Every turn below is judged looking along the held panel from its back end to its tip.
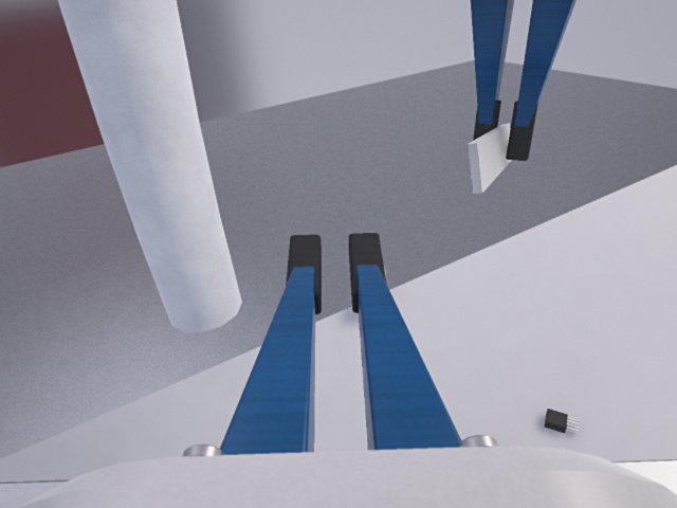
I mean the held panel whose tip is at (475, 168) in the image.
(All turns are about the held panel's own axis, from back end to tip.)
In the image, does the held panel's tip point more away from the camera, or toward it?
Toward
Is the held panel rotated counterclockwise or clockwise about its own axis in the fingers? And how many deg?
Clockwise, 13°
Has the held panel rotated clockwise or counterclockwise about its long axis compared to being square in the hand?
Clockwise
